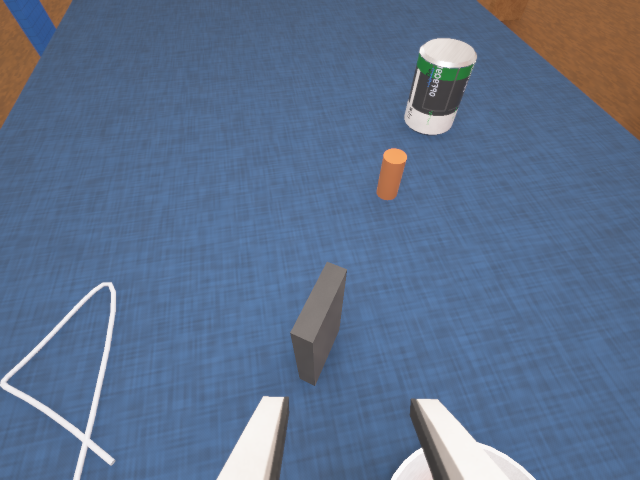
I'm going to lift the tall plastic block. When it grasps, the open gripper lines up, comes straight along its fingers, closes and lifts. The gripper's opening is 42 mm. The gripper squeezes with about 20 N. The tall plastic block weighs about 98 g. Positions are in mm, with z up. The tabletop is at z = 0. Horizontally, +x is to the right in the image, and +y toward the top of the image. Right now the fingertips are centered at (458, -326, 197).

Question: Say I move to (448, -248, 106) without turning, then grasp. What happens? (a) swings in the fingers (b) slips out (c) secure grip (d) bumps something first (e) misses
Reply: c

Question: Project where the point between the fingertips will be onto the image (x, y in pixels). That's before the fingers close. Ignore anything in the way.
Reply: (320, 305)

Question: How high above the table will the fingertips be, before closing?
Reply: 106 mm

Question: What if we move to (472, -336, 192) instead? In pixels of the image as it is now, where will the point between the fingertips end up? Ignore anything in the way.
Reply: (389, 437)

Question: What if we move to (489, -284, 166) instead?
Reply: (400, 322)

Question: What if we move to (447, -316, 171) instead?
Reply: (317, 388)

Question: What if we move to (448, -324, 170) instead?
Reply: (318, 410)

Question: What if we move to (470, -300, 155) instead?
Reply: (364, 360)

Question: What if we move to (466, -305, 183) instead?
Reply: (363, 356)

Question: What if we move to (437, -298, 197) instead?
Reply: (292, 327)
